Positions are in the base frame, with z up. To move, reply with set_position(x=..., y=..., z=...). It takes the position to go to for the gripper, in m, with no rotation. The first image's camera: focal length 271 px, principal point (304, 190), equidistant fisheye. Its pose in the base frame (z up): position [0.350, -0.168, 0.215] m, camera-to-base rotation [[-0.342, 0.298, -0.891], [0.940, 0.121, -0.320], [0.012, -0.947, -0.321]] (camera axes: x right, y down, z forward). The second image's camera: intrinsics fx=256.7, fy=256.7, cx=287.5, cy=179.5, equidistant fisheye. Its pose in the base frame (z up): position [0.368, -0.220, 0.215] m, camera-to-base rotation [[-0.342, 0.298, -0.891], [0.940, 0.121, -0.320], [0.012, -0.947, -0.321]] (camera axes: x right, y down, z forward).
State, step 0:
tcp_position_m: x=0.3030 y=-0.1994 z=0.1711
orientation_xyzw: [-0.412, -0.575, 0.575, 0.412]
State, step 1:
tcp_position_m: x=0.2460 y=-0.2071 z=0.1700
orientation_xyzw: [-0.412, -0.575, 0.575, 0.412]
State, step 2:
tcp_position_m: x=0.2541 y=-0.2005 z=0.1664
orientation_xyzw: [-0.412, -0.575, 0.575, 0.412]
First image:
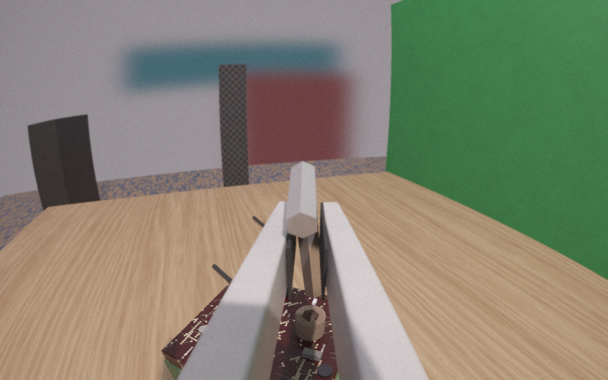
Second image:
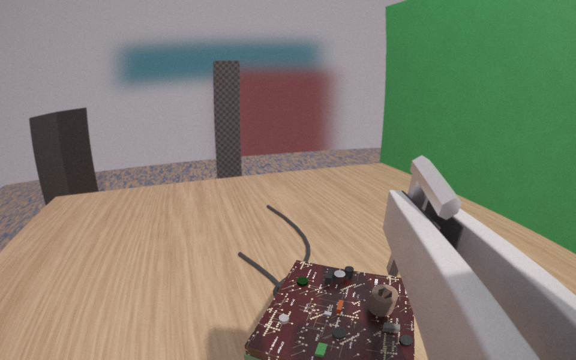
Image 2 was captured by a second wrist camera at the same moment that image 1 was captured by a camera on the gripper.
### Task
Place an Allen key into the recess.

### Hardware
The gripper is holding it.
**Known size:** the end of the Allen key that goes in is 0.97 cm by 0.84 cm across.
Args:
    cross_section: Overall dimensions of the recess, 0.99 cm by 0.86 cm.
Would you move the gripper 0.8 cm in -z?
set_position(x=0.2541, y=-0.2005, z=0.1584)
